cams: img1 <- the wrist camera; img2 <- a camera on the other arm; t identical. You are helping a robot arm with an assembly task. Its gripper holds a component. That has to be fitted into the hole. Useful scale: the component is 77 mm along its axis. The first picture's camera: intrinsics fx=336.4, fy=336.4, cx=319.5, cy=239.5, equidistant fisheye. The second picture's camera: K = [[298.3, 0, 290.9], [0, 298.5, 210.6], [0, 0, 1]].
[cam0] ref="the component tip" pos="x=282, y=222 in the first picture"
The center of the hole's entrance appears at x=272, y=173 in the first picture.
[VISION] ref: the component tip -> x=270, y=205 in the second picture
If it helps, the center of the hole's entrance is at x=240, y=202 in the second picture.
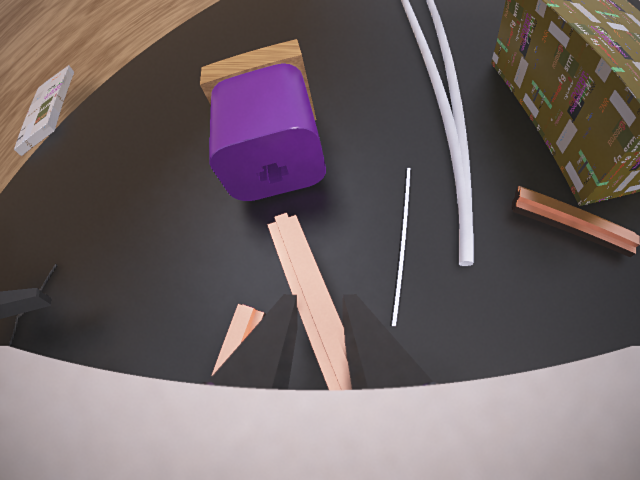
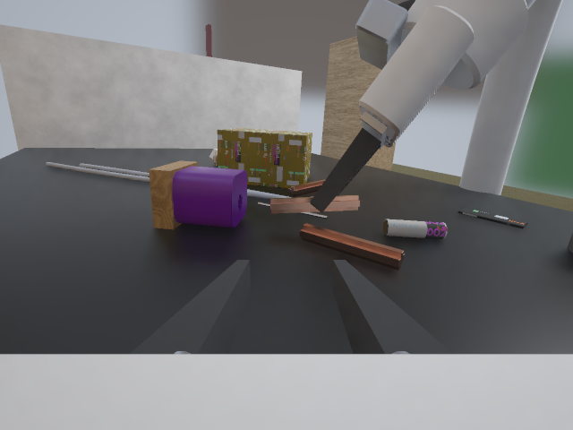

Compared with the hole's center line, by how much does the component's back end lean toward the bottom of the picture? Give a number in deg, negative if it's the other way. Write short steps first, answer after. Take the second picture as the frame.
Leading end at x=270, y=205
50 mm back along its center line: x=327, y=203
If it were straight, that would be at x=328, y=210
The difference has a component of 7.2 px toward the top of the picture
At about 1.16 px/mm, that's 7.2 / 1.16 = 6.2 mm
Its back end leans asin(6.2 / 50) = 7° that way, so its leading end points toward the bottom of the picture
Answer: -7
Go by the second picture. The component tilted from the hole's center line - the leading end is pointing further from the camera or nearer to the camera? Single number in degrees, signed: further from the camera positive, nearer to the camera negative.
-9
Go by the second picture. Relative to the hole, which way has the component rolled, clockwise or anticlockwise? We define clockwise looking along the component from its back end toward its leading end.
Clockwise
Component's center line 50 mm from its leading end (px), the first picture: x=324, y=329
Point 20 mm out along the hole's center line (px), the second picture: x=262, y=204
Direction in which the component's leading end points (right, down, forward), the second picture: [-1.00, 0.04, -0.08]
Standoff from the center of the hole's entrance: 26.5 mm
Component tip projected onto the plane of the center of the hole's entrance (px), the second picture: x=240, y=203
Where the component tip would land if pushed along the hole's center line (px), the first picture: x=275, y=174
